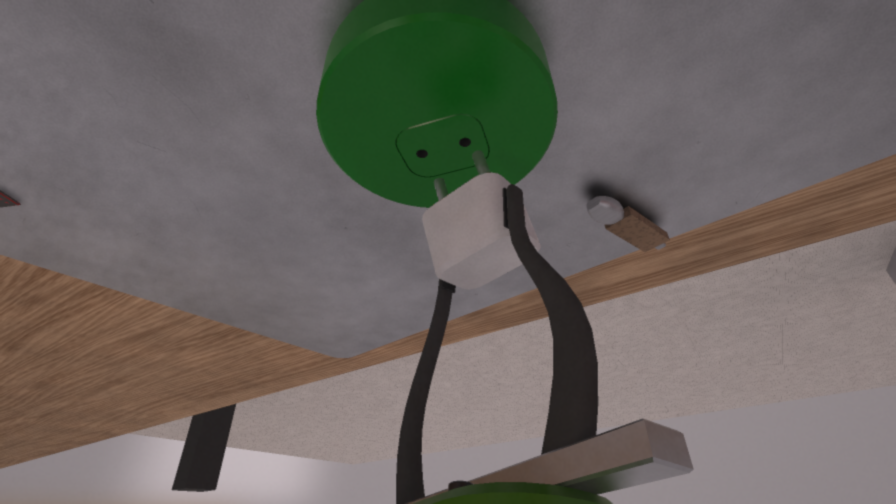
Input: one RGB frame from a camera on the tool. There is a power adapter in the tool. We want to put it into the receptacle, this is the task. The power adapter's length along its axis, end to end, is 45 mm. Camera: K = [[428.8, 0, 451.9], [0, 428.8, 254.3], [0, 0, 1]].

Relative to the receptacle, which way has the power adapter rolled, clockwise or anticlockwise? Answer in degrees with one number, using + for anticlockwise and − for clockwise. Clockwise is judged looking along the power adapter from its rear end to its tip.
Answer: 19
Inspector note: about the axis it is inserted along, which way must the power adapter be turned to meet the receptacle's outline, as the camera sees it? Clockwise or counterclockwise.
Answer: clockwise
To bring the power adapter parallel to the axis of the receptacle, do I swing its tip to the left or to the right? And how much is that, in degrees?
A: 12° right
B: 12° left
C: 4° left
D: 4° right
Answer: A
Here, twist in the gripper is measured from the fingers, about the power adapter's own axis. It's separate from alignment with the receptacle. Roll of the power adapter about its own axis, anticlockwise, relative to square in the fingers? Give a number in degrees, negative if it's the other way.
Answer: -21
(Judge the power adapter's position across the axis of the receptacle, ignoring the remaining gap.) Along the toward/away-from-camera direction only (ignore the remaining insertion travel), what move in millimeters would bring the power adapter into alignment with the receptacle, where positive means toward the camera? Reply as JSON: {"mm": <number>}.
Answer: {"mm": -4.7}
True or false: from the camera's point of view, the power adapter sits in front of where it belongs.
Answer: True
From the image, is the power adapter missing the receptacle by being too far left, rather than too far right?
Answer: No
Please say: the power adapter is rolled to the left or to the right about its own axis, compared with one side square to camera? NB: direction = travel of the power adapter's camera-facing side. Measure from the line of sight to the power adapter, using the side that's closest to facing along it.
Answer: Left
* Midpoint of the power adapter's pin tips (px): (457, 167)
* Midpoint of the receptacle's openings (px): (443, 148)
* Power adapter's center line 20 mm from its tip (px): (470, 207)
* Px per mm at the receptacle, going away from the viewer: 1.8
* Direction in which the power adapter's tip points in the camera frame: [-0.24, -0.83, 0.50]
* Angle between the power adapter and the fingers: 20°
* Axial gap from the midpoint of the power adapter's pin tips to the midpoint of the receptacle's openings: 0.0161 m
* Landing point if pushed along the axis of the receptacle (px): (455, 138)
